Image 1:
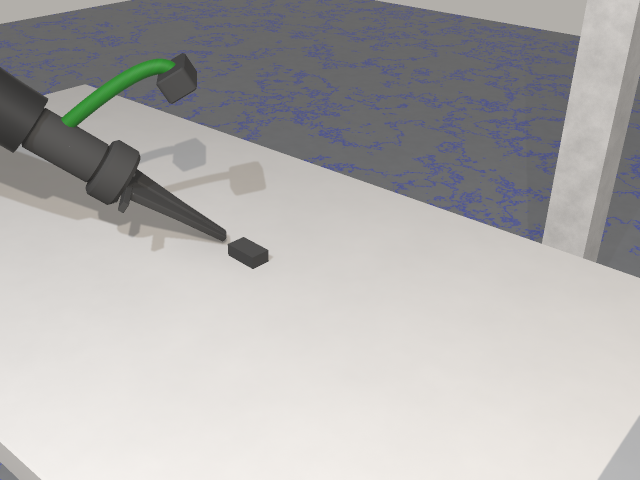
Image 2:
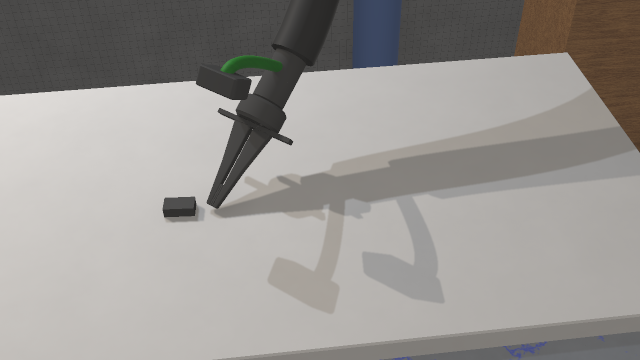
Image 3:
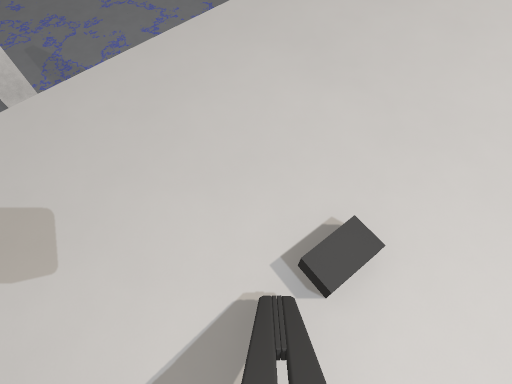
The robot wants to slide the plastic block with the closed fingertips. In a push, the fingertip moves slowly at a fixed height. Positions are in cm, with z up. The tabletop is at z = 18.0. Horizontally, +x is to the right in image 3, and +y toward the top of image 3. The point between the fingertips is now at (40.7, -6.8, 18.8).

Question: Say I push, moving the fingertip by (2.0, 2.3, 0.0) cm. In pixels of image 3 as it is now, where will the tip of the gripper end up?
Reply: (314, 252)

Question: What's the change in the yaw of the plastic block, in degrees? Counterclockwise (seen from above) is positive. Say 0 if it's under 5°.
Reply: -13

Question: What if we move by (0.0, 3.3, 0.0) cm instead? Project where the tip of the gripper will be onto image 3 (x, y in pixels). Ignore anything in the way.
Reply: (274, 233)

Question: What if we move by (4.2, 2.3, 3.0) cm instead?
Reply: (379, 229)
